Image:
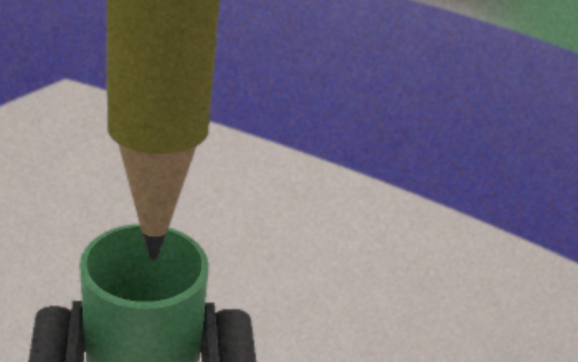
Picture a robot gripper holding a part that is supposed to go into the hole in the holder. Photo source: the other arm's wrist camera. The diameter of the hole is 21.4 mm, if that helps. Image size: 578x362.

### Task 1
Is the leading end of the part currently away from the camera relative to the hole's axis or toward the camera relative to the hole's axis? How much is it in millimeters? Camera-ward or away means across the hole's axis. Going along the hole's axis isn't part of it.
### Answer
0.4 mm away

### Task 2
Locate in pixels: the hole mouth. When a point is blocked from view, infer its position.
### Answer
(144, 261)

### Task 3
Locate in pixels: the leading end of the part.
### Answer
(153, 257)

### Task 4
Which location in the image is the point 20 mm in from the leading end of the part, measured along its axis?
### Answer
(156, 166)

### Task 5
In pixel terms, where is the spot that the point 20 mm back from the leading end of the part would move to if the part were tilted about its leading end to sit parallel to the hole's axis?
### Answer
(156, 166)

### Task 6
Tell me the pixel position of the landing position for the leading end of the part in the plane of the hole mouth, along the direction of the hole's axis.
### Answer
(153, 260)
